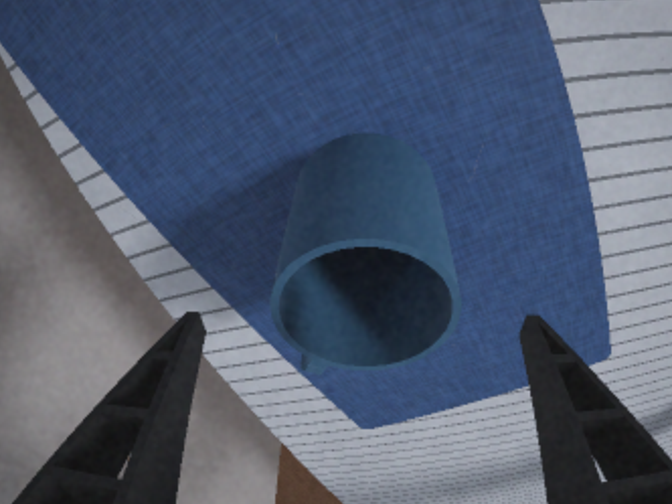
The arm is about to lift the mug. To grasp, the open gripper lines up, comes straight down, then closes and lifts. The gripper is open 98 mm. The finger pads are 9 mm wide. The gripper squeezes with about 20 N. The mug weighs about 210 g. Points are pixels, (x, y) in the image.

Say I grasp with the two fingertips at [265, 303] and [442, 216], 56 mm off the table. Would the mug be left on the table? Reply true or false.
false
